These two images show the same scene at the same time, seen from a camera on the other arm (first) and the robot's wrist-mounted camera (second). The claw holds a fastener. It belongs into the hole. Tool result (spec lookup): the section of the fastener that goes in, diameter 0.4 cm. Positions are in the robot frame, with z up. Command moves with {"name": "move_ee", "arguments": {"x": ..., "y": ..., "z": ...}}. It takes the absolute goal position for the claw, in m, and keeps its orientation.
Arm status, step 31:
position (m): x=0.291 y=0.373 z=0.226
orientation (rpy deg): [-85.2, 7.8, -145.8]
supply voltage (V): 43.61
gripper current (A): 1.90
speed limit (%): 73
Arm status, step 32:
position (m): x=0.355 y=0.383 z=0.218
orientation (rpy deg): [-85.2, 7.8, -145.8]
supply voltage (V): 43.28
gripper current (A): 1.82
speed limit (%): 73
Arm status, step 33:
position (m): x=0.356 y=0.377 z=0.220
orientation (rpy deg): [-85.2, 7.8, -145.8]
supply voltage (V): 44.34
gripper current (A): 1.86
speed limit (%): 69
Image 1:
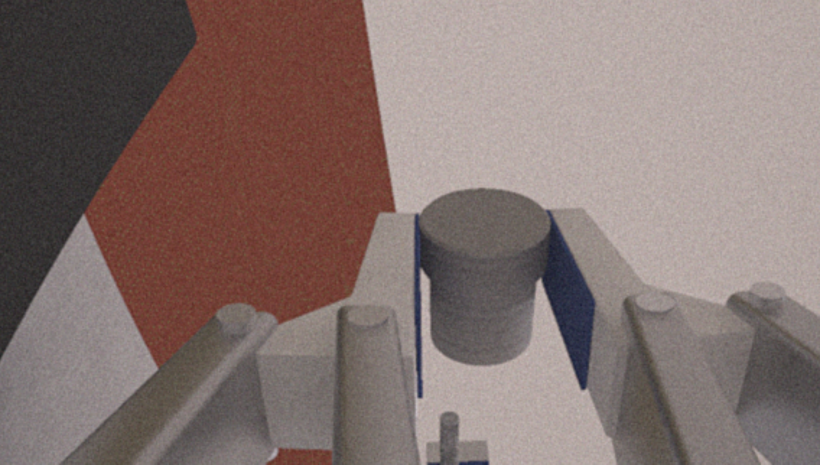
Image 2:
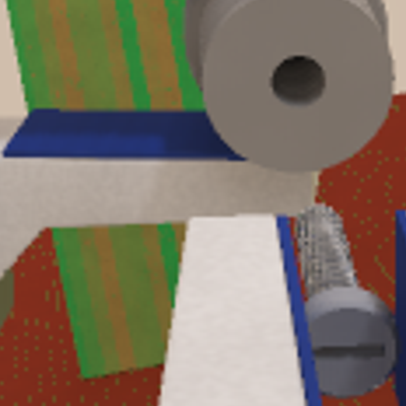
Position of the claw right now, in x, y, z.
x=0.356 y=0.377 z=0.220

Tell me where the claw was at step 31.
x=0.291 y=0.373 z=0.226

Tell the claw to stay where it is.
{"name": "move_ee", "arguments": {"x": 0.356, "y": 0.377, "z": 0.220}}
